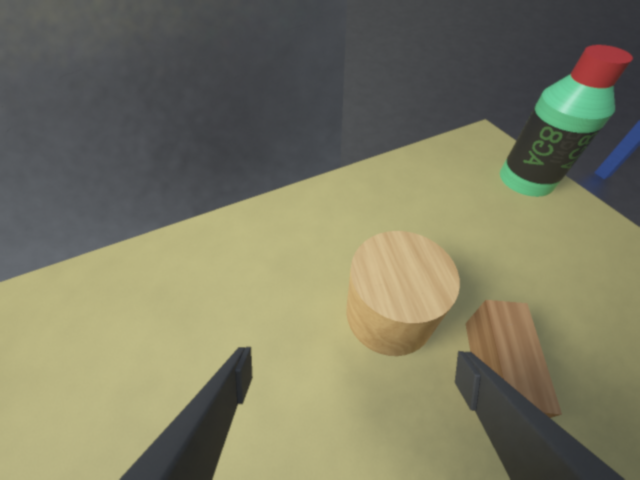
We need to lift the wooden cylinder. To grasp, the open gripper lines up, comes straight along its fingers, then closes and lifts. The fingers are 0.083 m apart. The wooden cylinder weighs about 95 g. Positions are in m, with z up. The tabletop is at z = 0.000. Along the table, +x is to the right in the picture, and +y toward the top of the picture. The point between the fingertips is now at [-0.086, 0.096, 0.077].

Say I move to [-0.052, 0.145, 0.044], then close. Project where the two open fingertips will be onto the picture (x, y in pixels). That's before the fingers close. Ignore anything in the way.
[331, 293] and [475, 296]

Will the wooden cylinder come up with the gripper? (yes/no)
yes
